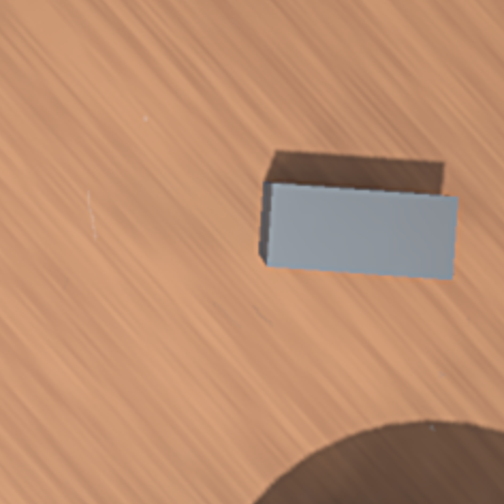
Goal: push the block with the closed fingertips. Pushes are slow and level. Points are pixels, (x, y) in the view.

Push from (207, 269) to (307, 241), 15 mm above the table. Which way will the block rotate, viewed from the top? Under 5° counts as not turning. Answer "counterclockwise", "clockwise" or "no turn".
no turn
